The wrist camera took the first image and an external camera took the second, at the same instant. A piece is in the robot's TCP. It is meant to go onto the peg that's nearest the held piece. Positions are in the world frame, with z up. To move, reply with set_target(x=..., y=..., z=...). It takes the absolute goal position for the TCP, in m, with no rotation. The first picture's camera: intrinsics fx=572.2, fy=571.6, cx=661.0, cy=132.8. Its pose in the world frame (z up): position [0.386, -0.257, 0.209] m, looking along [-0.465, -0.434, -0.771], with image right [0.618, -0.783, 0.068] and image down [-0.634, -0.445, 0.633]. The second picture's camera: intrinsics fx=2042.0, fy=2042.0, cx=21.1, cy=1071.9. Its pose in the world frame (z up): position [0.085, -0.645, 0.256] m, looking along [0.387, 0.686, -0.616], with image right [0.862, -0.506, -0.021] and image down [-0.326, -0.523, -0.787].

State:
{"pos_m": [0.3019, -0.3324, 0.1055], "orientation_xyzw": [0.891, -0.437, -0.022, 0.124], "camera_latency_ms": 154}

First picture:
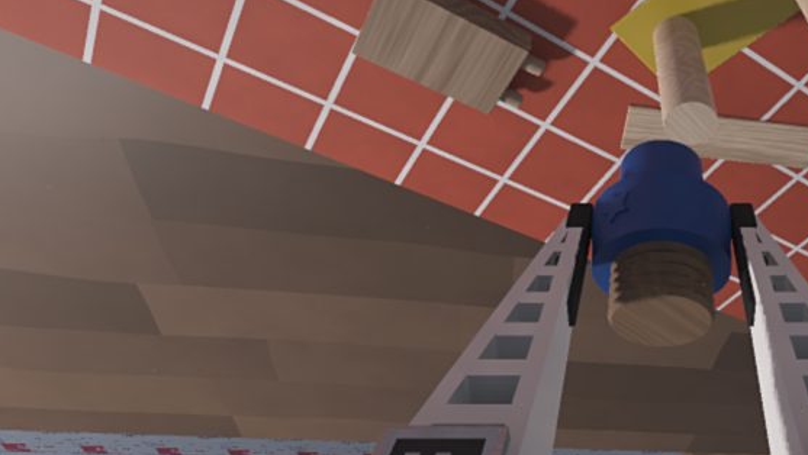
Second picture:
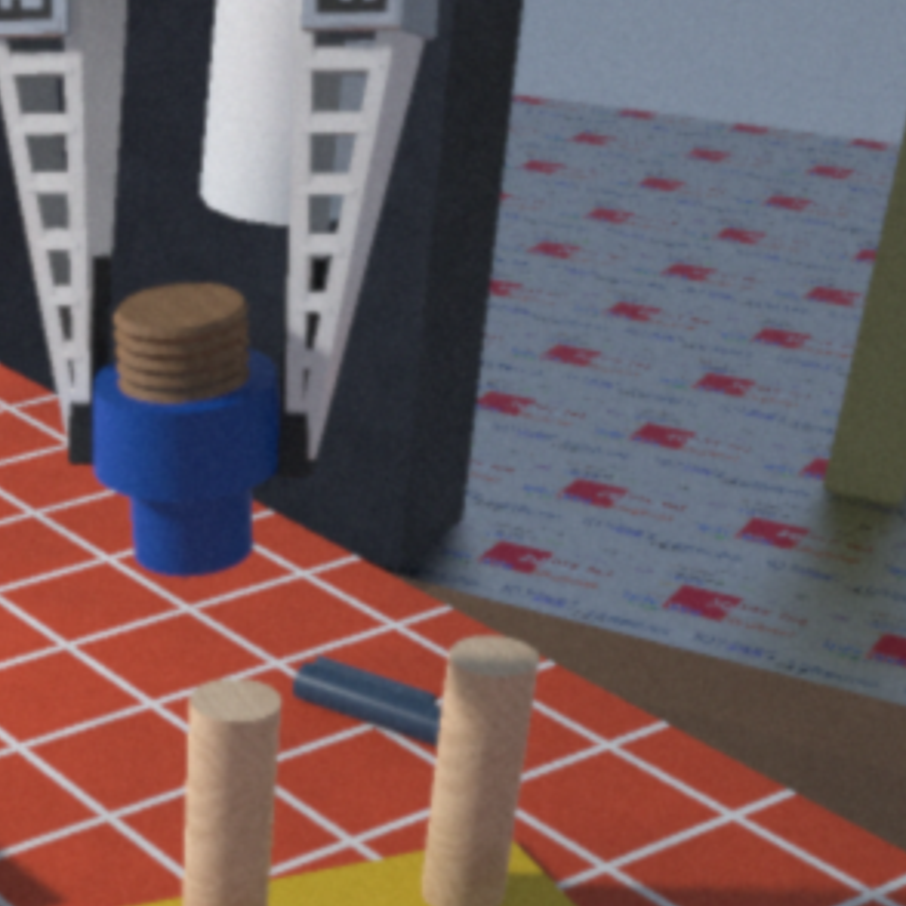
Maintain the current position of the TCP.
set_target(x=0.3019, y=-0.3324, z=0.1055)
